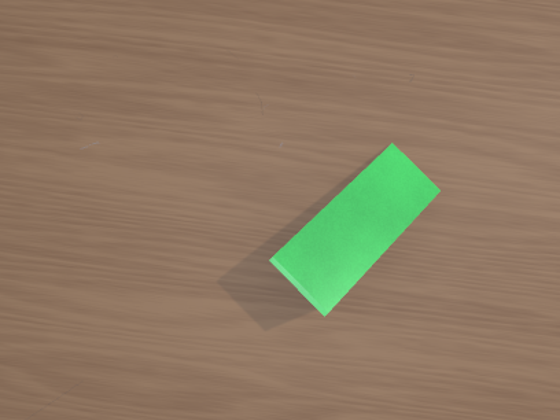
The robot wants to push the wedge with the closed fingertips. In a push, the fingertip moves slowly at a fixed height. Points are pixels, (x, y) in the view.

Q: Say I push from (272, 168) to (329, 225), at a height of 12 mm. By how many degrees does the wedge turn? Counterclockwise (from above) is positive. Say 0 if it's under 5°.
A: 0
